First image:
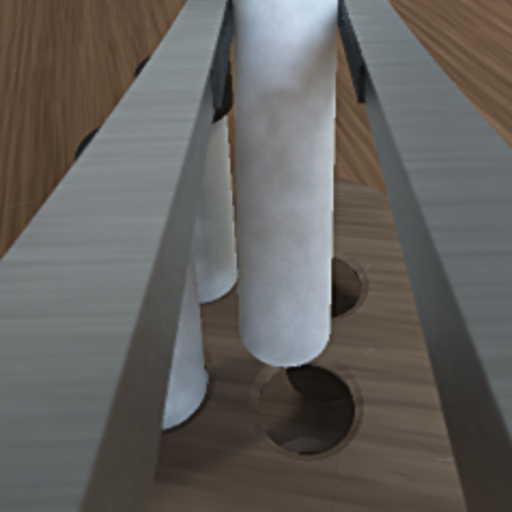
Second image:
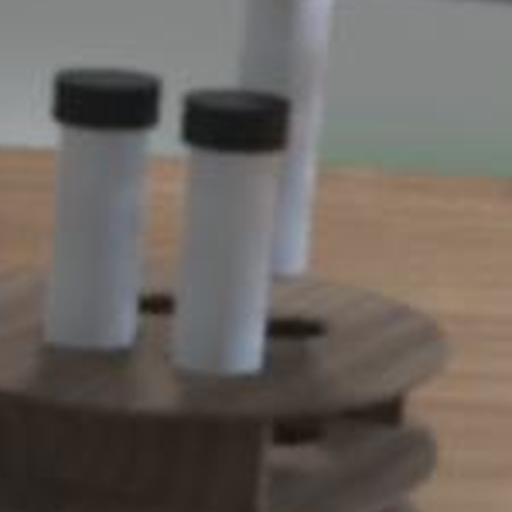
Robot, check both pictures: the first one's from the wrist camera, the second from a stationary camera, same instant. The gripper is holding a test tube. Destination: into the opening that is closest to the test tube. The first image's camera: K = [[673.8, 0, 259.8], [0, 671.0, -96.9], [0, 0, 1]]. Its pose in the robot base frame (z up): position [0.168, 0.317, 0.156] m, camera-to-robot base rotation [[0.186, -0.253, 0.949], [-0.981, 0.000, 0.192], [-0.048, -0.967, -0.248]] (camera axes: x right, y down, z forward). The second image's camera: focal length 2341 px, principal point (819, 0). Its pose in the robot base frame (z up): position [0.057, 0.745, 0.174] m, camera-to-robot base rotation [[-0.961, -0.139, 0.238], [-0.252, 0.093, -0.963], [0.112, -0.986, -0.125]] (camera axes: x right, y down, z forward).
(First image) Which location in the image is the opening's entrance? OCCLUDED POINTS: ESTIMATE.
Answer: (305, 401)
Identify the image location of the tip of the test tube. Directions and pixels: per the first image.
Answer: (284, 329)
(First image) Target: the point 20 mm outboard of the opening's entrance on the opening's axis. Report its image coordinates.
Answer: (302, 308)
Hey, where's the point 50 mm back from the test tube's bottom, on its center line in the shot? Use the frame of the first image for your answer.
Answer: (284, 76)
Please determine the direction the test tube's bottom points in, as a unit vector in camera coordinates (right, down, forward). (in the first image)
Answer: [0.01, 0.97, 0.25]
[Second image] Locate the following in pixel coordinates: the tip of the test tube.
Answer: (261, 271)
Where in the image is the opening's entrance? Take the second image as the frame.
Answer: (284, 324)
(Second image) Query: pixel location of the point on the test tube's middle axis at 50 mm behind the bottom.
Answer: (285, 19)
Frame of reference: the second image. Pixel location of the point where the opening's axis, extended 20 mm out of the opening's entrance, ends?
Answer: (292, 226)
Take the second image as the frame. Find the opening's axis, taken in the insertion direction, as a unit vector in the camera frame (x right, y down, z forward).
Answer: [-0.11, 0.99, 0.12]
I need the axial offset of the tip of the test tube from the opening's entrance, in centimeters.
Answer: 1.1 cm
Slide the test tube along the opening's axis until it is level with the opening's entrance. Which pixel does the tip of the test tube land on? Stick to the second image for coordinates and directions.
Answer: (257, 326)
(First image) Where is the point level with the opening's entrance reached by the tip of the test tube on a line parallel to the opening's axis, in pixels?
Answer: (286, 378)
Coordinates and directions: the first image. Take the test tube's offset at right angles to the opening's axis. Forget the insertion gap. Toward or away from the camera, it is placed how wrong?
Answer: Too far away from the camera
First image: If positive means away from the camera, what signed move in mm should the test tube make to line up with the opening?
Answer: -4 mm
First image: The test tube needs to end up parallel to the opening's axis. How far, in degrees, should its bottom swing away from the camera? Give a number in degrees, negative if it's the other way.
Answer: 0
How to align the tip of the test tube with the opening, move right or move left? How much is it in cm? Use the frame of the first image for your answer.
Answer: right, 0.3 cm
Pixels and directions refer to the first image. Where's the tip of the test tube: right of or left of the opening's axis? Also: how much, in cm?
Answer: left, 0.3 cm
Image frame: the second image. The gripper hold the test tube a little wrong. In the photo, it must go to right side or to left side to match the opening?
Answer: Right side
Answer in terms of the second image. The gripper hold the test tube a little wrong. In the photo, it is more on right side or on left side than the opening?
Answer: Left side
